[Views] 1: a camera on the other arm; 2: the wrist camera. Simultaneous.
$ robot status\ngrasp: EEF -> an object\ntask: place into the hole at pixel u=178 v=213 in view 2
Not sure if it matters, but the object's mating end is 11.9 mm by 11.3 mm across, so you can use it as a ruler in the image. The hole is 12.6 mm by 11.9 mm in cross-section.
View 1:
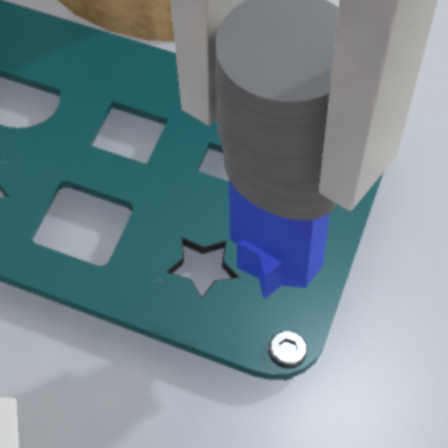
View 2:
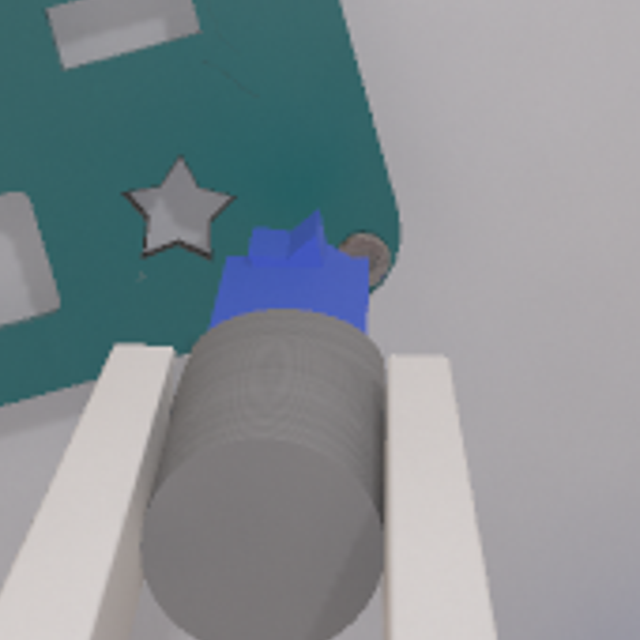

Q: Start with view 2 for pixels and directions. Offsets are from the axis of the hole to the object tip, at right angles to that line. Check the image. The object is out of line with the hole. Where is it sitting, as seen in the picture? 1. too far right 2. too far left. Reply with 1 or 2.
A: 1

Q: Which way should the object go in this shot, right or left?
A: It should go left.

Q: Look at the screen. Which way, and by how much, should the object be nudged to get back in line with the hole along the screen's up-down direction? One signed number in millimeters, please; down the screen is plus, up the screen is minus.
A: -1.6 mm

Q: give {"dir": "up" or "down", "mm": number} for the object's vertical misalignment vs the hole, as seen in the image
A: {"dir": "down", "mm": 1.6}

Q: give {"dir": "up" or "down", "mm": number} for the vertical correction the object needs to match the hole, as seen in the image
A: {"dir": "up", "mm": 1.6}

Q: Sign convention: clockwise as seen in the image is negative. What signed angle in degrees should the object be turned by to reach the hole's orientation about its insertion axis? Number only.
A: 16

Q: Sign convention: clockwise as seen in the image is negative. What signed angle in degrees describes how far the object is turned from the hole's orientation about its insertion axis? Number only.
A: -16

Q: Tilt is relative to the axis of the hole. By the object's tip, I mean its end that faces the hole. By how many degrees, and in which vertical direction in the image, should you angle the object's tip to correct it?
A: 6° down

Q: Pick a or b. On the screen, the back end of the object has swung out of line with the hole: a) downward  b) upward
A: a

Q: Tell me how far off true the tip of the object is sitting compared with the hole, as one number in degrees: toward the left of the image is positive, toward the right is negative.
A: -2°

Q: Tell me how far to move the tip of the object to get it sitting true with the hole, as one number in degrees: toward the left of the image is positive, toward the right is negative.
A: 2°
